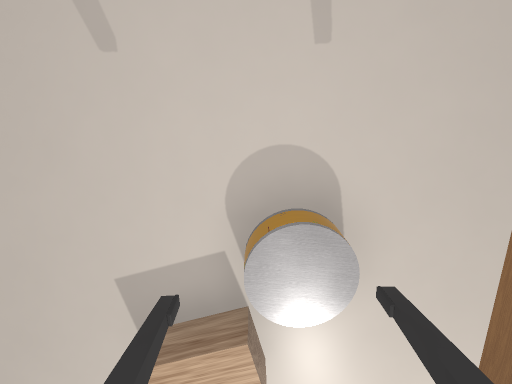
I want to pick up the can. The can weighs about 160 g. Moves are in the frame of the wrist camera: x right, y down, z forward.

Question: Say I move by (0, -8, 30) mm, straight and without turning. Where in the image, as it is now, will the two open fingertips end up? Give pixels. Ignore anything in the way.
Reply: (191, 269) and (356, 262)

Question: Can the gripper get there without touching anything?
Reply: Yes

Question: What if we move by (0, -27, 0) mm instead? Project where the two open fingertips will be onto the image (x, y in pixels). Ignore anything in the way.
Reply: (179, 248) and (375, 240)

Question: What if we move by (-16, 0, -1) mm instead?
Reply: (148, 301) and (346, 293)

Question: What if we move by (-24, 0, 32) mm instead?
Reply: (156, 281) and (318, 274)

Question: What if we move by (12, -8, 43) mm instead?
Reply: (213, 264) and (367, 258)

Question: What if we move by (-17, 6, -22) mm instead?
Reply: (131, 330) and (359, 320)

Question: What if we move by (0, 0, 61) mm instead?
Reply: (201, 269) and (342, 263)

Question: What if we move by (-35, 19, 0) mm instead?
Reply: (115, 334) and (311, 326)
